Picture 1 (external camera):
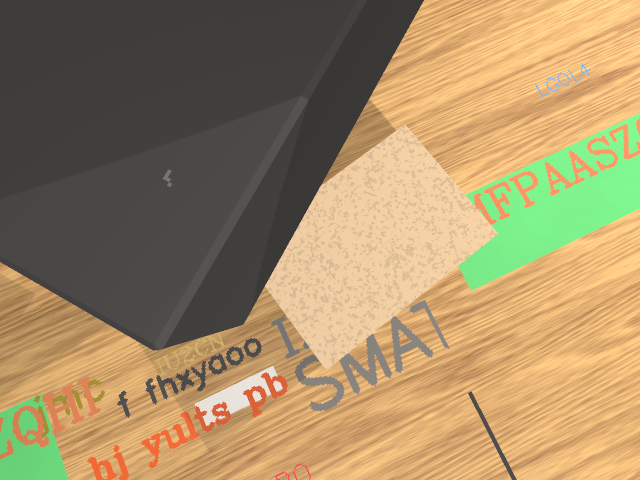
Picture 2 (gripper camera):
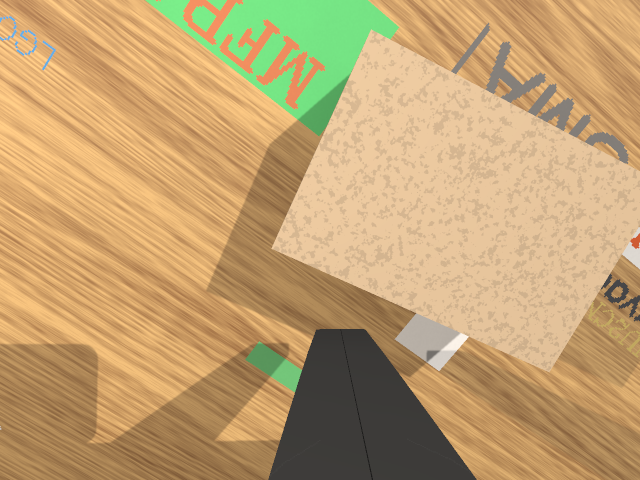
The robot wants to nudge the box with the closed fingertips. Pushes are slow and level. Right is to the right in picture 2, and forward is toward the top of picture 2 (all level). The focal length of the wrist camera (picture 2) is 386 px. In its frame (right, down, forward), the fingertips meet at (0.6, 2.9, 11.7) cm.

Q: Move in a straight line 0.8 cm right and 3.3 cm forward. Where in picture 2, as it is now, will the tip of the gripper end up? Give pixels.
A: (370, 225)

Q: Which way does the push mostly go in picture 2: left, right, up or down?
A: up

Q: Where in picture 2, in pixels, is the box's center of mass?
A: (440, 207)

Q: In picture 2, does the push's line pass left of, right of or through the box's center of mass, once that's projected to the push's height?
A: Left of it

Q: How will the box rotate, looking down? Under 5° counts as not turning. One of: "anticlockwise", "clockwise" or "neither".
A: clockwise

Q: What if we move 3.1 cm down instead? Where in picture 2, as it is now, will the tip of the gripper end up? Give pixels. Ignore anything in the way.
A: (333, 299)

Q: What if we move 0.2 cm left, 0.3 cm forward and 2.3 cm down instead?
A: (330, 298)

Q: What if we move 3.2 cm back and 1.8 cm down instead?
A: (335, 394)

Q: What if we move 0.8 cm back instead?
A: (339, 359)

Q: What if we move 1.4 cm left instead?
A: (293, 335)

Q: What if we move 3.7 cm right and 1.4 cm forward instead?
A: (465, 288)
